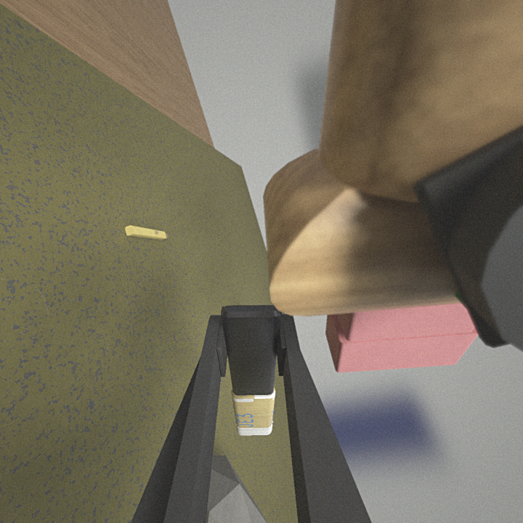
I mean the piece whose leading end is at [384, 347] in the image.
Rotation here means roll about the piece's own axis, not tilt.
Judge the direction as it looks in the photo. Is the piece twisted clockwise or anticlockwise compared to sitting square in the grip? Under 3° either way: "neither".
Anticlockwise
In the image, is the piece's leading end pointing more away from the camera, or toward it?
Away
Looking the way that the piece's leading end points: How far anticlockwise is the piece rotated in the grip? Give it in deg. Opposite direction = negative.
+10
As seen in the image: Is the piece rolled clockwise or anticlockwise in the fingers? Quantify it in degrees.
10° anticlockwise
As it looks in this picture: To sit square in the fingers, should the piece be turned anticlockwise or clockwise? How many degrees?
10° clockwise
